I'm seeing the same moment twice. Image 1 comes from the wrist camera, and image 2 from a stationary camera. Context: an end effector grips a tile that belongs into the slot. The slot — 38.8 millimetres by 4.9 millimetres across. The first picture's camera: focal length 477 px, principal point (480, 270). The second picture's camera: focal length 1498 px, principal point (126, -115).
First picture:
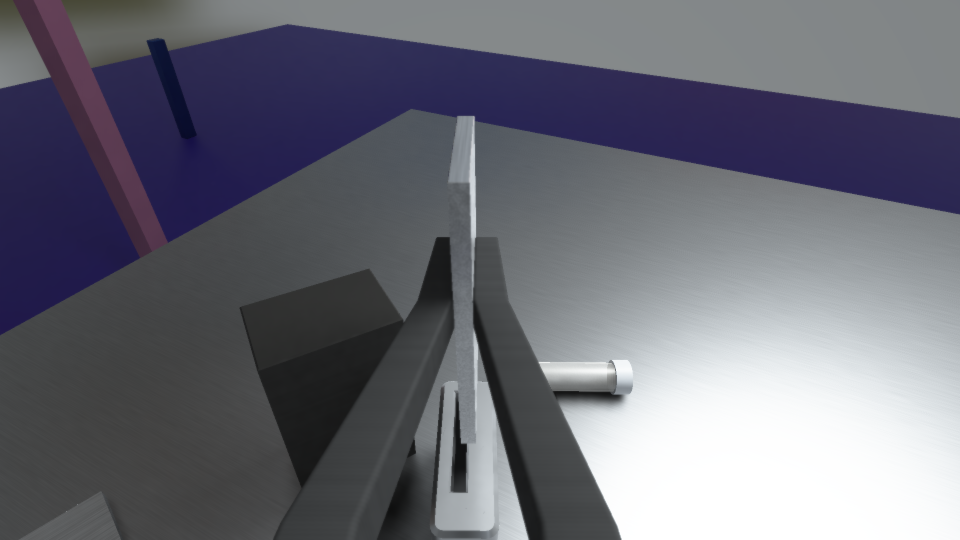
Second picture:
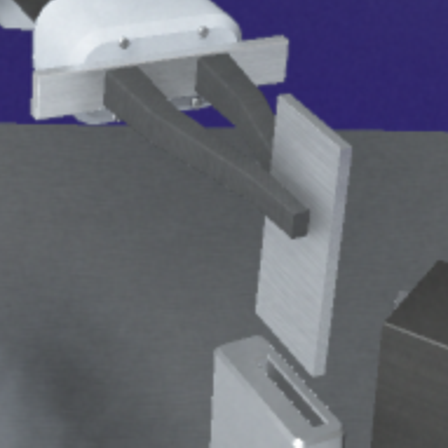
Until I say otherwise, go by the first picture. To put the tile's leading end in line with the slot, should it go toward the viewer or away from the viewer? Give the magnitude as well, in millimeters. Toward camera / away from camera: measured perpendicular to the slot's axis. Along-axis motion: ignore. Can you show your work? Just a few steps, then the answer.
The first picture: tip at (470, 392), slot at (460, 436)
The second picture: tip at (288, 342), slot at (289, 389)
Let g be the gap along the axis, d the offset away from the first picture's camera, and s the offset to the right in the first picture
s ≈ 3.2 mm
In the first picture it looks 13.8 mm out along the axis: 0.55 g + 0.83 d - 0.01 s = 13.8
In the second picture it looks 15.1 mm out along the axis: 0.8 g - 0.5 d - 0.34 s = 15.1
Solving: g = 21.7 mm, d = 2.3 mm
So: 2.3 mm toward
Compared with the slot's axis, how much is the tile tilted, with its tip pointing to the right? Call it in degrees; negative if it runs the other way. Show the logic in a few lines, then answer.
Tip at (470, 392)
50 mm back along its center line: (466, 268)
If it were straight, that would be at (473, 269)
The difference has a component of 6.8 px to the left
At about 3.79 px/mm, that's 6.8 / 3.79 = 1.8 mm
Its back end leans asin(1.8 / 50) = 2° that way, so its tip points to the right
So: +2
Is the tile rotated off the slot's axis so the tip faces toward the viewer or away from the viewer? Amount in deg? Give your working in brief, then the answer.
If it were straight, the tile would be seen about 39° from end-on
It's seen about 39° from end-on
Its back end leans 39 - 39 = 0°
So: 0 deg
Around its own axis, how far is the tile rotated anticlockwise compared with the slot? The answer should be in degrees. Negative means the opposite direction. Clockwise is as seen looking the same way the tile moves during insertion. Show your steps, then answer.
Across its tip, its midline runs from (463, 392) to (477, 392)
Matched to the slot, that would run from (463, 392) to (477, 391)
So it's rolled about 1° clockwise
So: -1
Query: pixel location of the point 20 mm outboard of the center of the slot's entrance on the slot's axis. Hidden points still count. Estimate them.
(460, 400)
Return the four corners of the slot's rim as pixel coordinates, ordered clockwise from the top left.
(455, 391), (468, 392), (465, 490), (450, 490)
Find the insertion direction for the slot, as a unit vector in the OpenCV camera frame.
[-0.03, 0.80, 0.60]
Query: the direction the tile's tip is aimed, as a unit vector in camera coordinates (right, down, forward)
[0.01, 0.81, 0.59]
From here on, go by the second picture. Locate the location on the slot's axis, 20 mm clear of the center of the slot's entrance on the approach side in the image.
(293, 340)
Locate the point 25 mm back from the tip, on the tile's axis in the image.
(296, 278)
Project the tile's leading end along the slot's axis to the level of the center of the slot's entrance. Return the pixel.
(285, 396)
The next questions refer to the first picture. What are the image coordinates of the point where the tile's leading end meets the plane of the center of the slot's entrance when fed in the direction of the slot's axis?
(469, 431)
